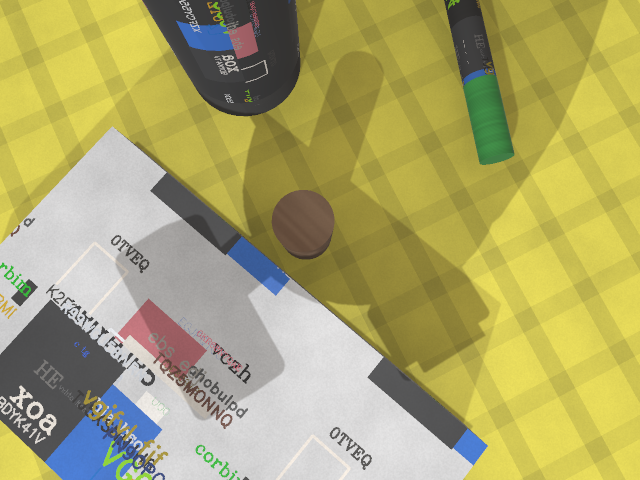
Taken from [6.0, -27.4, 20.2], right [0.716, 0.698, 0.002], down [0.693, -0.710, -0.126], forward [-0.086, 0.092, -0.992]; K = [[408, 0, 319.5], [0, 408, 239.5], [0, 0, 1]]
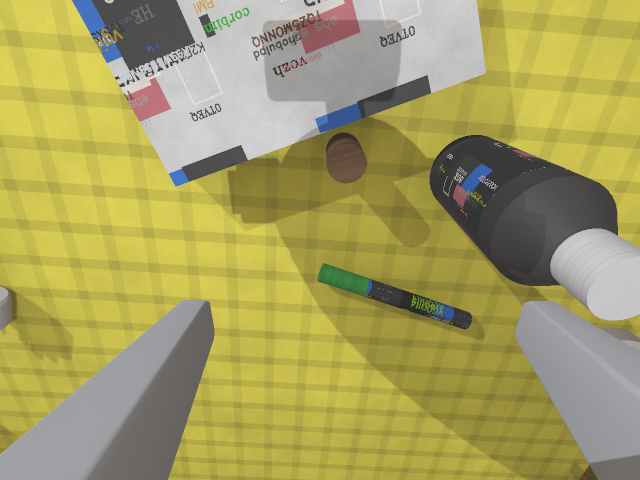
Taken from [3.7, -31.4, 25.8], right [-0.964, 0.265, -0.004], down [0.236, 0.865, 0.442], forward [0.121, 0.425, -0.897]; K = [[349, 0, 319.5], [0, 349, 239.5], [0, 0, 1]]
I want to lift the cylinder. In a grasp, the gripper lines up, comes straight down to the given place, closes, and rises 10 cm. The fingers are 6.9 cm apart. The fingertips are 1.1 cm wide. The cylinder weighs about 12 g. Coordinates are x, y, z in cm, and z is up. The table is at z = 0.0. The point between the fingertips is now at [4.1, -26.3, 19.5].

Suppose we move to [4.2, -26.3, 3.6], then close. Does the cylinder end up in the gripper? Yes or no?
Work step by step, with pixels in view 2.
Open fingertips: [280, 156] and [389, 156]
Their height above the table: 3.6 cm
Way in: clear.
The fingers overlap it by 0.5 cm from their tips.
Width at the pads: 2.5 cm
Once gripped, the pads press on it head-on.
Weight: about 12 g
Center of mass: [344, 156], 0.3 cm horizontally from the middle of where it's gripped
The pads can hold that.
Answer: Yes

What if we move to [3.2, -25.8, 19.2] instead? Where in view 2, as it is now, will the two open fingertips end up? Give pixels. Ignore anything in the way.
[256, 315] and [549, 316]

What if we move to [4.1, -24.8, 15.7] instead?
[261, 278] and [462, 279]

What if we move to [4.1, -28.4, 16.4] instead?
[213, 188] and [461, 188]

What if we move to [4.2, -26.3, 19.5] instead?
[205, 318] and [511, 319]

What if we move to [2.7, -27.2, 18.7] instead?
[261, 252] and [563, 252]
